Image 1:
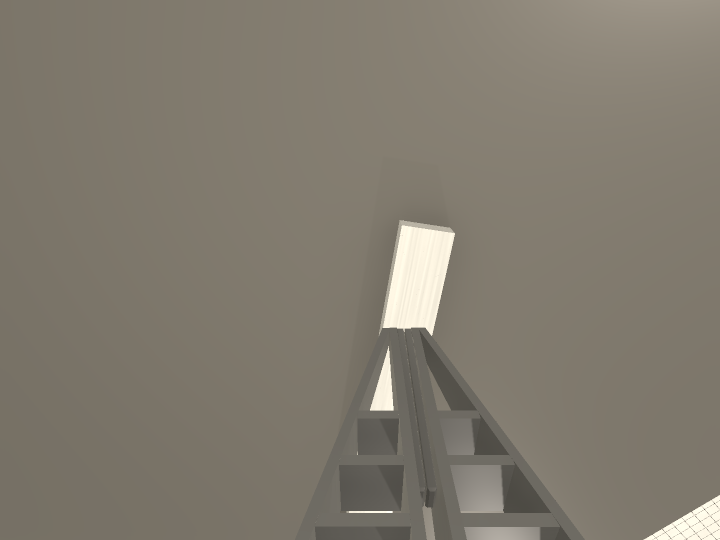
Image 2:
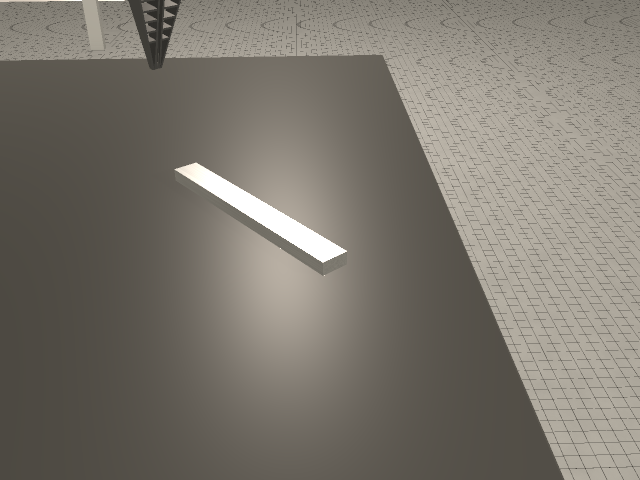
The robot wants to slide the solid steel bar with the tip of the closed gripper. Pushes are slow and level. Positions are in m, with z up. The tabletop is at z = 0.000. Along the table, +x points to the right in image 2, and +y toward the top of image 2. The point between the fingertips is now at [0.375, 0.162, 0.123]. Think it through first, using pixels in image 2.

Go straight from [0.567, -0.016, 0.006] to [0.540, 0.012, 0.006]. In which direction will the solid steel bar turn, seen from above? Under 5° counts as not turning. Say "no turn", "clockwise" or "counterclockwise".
Center of mass: [251, 211]
Path: [364, 271] to [329, 253]
The line of the push goes through the center of mass.
That leaves almost no lever to turn it.
Answer: no turn
